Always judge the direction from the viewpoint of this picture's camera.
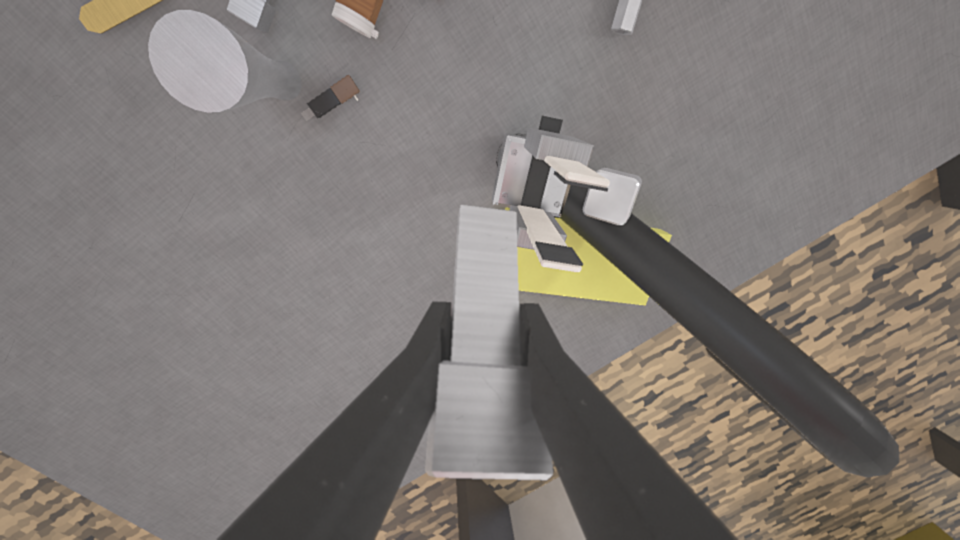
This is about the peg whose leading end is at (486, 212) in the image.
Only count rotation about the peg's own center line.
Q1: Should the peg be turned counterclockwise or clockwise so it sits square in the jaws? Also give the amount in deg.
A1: Counterclockwise, 10.8°

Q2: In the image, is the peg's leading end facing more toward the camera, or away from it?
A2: Away
